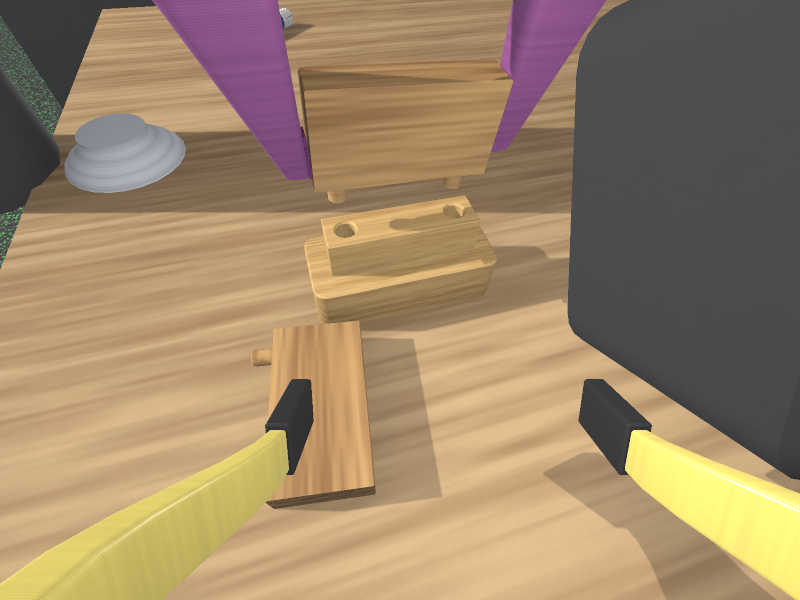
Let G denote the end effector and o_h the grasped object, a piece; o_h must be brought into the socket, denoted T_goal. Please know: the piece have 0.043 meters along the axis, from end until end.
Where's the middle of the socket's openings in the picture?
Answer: (401, 219)

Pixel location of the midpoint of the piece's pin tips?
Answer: (396, 191)

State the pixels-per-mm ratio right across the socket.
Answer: 2.5

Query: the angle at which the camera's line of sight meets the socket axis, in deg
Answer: 48°

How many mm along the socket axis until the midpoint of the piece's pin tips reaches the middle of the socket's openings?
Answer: 11.4 mm

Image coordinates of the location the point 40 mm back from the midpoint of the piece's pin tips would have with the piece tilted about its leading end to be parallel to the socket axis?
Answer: (399, 82)

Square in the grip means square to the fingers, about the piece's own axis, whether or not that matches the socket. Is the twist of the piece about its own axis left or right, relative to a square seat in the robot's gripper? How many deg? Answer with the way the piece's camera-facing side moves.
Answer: 0°

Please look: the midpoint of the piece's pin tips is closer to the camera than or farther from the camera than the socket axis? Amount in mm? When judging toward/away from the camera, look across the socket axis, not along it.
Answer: Farther, 3.0 mm

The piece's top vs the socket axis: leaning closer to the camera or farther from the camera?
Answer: Closer

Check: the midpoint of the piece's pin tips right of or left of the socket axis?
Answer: Left

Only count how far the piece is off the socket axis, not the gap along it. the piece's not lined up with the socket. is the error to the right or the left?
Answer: to the left

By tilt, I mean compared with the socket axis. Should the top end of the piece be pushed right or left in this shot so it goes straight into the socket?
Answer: Left.

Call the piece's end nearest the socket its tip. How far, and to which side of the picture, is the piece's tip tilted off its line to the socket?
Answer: 3° to the left
